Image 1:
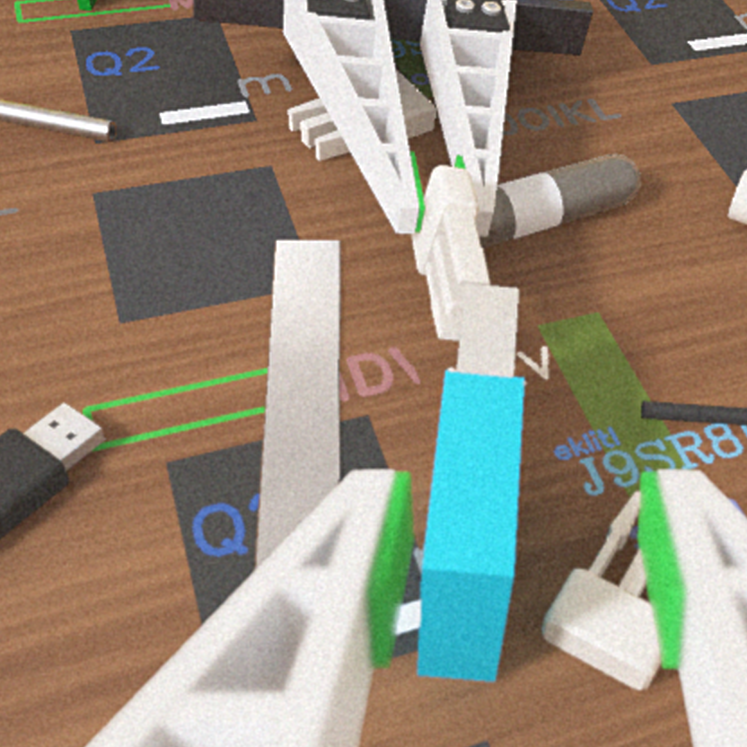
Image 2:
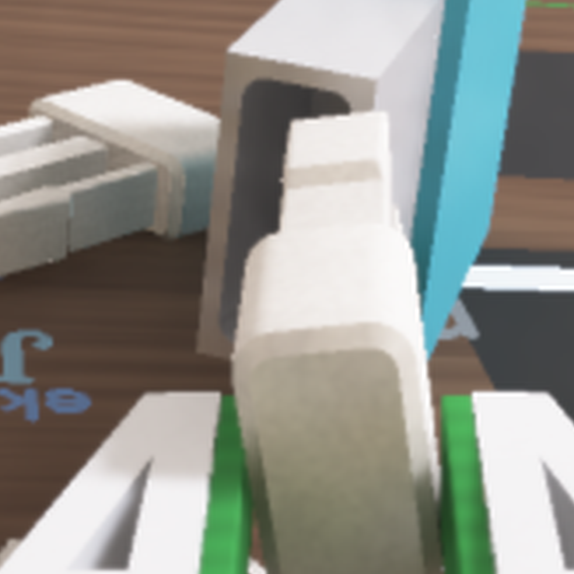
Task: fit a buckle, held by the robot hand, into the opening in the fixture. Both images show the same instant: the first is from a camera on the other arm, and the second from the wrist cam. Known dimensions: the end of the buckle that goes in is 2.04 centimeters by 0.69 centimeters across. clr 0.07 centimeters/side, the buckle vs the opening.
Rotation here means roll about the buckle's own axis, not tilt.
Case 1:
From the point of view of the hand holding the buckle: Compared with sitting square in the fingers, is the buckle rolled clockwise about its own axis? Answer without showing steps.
No
